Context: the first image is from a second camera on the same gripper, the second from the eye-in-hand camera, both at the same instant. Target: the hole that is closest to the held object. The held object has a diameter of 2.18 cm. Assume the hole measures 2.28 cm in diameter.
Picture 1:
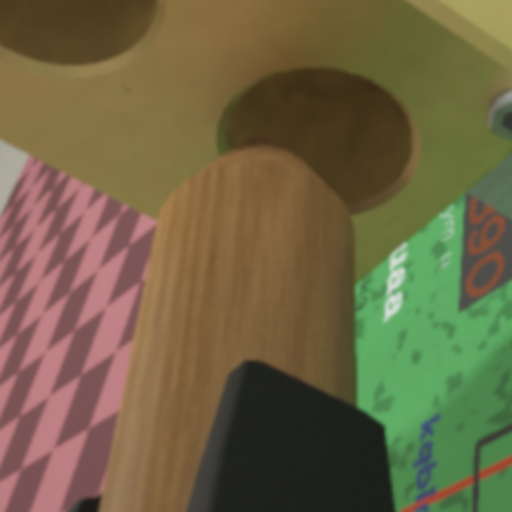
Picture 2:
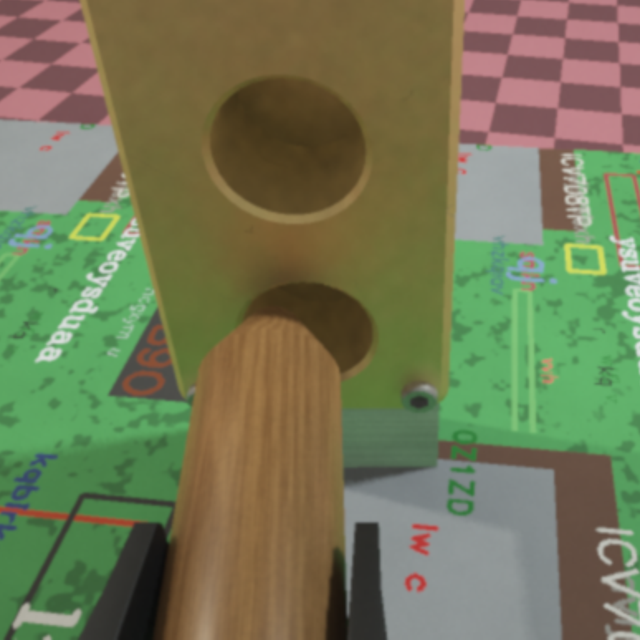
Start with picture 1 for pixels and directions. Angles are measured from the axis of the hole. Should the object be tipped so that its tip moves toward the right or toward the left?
Its tip should move toward the right.

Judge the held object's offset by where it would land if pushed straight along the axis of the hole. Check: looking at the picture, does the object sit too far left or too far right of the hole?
Too far left

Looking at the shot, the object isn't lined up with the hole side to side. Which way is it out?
Left

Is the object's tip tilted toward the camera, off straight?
No.

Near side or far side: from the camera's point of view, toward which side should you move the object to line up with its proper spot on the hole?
Near side

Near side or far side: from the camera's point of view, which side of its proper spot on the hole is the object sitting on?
Far side

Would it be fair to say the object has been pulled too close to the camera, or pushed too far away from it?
pushed
